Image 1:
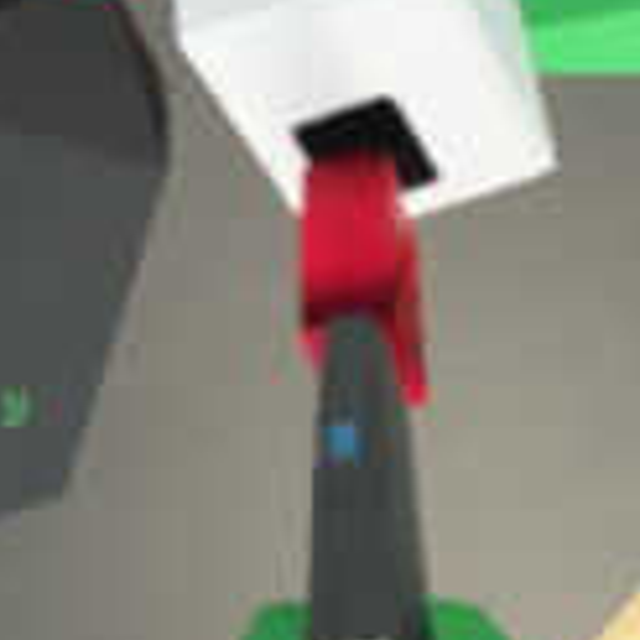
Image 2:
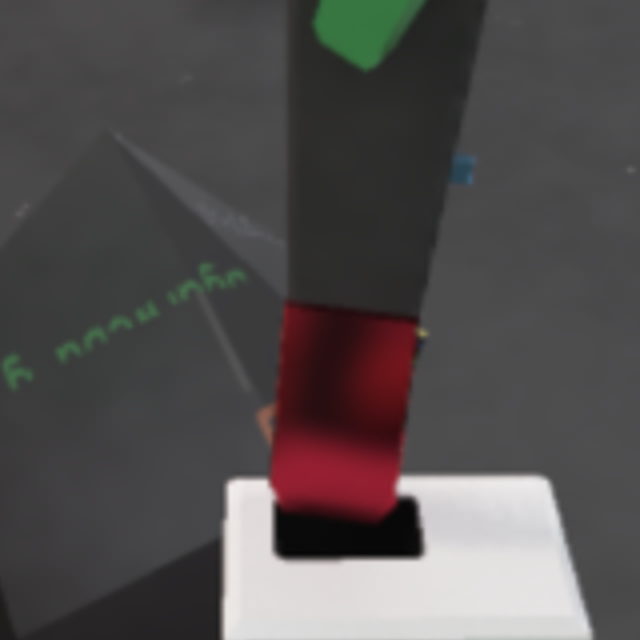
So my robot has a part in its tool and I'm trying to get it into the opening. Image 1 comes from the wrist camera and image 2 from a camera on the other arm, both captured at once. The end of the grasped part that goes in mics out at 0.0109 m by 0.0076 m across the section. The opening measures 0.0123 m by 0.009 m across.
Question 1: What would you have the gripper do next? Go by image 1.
Swing the part's rear end 5° right and 3° farther from the camera, pivoting on its tip. Roll it 9° counterclockwise, as seen from its rear end. Shift the part 1 mm right and 2 mm closer to the camera. Then slide it straight in.
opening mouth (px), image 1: [366, 155]
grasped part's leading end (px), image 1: [357, 184]
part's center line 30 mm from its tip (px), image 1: [368, 481]
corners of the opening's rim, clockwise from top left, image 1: [289, 129], [389, 93], [441, 180], [344, 213]
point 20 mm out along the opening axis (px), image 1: [395, 348]
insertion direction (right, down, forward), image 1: [-0.07, -0.68, 0.73]
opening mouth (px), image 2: [347, 526]
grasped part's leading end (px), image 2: [333, 499]
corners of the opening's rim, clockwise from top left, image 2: [276, 497], [413, 496], [422, 557], [277, 558]
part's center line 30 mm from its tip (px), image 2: [368, 176]
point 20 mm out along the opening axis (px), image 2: [352, 324]
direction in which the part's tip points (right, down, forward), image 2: [-0.08, 0.91, 0.40]
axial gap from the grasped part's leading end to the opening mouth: 2 mm
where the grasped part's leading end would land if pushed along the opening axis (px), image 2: [333, 516]
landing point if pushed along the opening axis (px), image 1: [355, 168]
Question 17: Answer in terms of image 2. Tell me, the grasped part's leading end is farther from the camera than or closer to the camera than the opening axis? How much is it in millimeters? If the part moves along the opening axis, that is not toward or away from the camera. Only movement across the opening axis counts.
farther, 1 mm
